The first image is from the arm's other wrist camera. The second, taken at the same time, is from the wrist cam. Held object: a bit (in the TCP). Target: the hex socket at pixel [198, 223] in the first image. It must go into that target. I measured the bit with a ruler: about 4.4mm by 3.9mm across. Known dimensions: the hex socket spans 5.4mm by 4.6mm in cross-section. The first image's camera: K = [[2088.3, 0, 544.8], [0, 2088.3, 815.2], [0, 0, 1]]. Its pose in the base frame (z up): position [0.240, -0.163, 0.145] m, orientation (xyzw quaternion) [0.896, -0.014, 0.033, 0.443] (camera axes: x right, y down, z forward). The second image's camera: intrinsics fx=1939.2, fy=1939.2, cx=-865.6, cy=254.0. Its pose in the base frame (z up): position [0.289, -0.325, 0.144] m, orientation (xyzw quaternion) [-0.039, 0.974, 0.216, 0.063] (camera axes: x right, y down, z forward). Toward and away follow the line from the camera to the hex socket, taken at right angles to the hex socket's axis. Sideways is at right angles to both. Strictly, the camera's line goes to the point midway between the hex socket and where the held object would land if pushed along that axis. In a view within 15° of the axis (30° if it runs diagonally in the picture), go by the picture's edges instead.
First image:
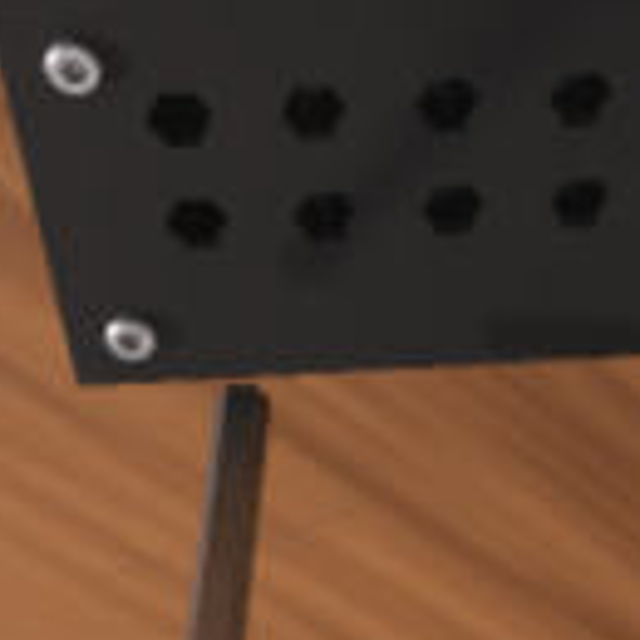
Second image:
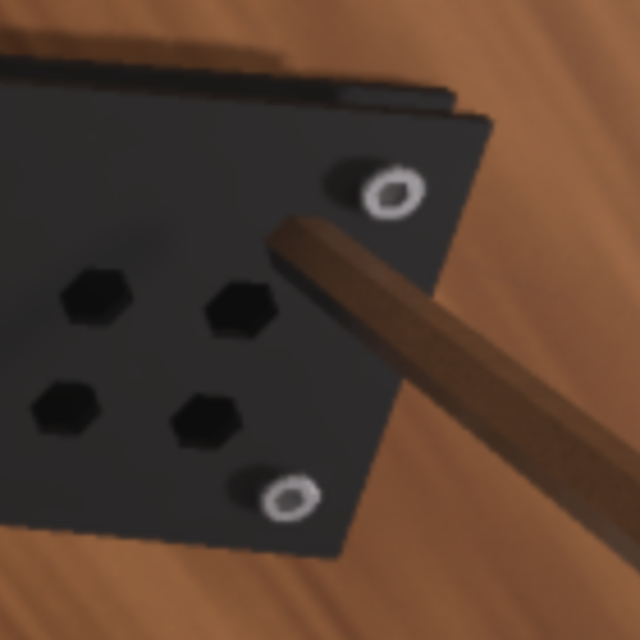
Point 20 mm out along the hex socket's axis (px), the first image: (190, 394)
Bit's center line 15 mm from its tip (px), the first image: (227, 539)
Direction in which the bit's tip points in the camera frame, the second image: [0.06, -0.39, 0.92]
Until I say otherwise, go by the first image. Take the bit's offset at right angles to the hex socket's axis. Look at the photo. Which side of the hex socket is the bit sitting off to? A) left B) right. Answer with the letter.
B
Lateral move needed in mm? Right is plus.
-4.1 mm
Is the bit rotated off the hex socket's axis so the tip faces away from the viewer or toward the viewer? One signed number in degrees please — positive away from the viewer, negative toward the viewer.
-3
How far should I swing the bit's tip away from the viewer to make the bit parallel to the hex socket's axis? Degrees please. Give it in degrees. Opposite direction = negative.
3
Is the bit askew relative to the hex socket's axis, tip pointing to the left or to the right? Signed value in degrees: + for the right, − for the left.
4
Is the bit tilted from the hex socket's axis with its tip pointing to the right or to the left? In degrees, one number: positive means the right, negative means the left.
4
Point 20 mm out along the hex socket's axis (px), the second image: (358, 449)
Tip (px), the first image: (244, 399)
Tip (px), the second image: (295, 241)
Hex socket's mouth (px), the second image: (241, 310)
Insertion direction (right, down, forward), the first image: [-0.07, -0.79, 0.60]
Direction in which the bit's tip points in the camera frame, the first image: [0.00, -0.82, 0.58]
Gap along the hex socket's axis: 9.8 mm
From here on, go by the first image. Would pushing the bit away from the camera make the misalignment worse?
Yes
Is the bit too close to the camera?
No.
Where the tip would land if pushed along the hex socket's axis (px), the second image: (240, 185)
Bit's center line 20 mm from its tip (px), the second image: (467, 376)
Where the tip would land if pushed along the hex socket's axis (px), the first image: (246, 320)
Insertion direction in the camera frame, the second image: [0.14, -0.42, 0.90]
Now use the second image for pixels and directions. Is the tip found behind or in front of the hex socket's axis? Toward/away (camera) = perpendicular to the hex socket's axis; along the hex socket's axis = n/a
In front
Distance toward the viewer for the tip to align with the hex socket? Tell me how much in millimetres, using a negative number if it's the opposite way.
-8.4
